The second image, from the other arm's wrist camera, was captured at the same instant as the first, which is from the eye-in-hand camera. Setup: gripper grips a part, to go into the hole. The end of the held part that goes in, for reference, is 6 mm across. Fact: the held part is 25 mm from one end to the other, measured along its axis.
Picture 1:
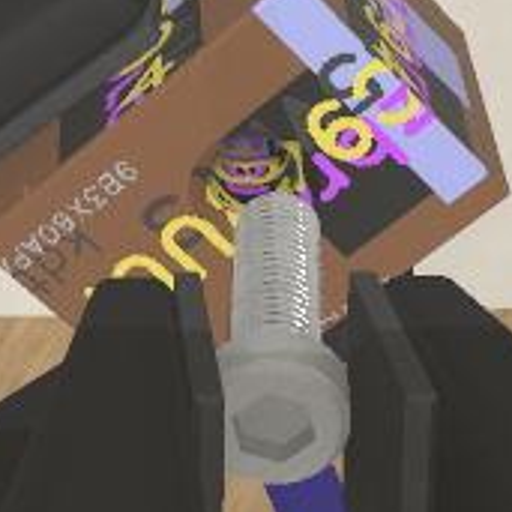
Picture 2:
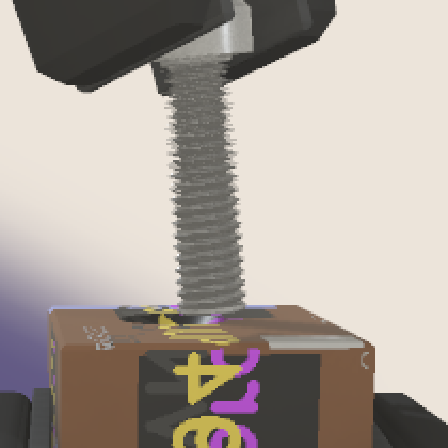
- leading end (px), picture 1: [278, 226]
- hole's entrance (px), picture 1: [254, 186]
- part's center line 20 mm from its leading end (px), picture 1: [274, 386]
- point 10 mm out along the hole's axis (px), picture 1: [263, 266]
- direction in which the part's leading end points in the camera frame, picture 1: [0.06, -0.57, 0.82]
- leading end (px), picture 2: [212, 310]
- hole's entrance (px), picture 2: [173, 319]
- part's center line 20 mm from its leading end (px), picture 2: [195, 63]
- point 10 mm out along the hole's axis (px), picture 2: [174, 198]
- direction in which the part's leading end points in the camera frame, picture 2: [0.09, 0.96, 0.25]
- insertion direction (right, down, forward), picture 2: [0.00, 0.97, 0.22]
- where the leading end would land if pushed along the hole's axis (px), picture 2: [212, 319]
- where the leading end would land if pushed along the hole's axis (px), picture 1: [277, 221]
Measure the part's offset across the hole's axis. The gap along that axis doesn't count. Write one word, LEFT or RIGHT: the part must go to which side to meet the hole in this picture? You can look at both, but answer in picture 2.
LEFT
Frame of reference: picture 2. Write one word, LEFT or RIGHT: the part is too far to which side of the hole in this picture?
RIGHT
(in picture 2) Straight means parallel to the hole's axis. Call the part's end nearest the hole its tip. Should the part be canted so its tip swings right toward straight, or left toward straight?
Left
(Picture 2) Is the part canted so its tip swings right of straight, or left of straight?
Right
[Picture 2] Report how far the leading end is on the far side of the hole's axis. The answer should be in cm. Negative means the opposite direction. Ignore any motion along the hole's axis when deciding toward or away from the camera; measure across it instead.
0.0
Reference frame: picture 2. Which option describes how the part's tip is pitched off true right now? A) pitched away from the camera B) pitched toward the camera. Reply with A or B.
A
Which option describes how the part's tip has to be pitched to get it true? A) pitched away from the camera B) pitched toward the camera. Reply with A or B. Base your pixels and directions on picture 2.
B
